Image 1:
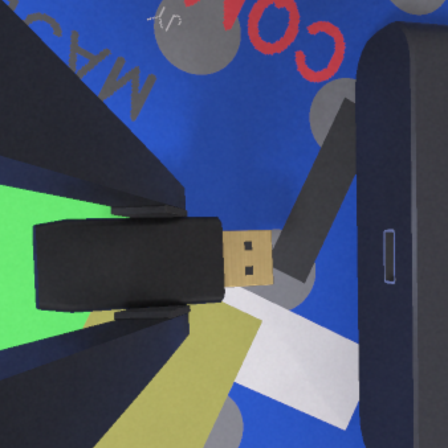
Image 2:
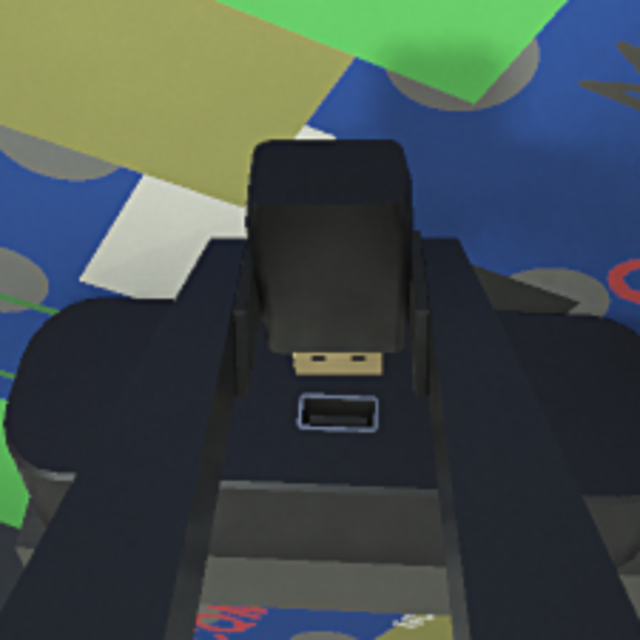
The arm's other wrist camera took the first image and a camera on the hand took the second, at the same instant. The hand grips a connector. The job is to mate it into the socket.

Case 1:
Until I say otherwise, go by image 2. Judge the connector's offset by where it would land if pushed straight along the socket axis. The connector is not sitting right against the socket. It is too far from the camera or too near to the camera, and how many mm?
Too near to the camera, by 8.9 mm.
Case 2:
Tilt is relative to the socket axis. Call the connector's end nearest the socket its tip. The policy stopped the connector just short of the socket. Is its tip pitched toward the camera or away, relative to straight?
Its tip is pitched away from the camera.
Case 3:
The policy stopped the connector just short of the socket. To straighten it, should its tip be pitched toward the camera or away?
Its tip should be pitched toward the camera.
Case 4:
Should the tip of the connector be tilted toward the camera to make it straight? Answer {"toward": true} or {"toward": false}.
{"toward": true}
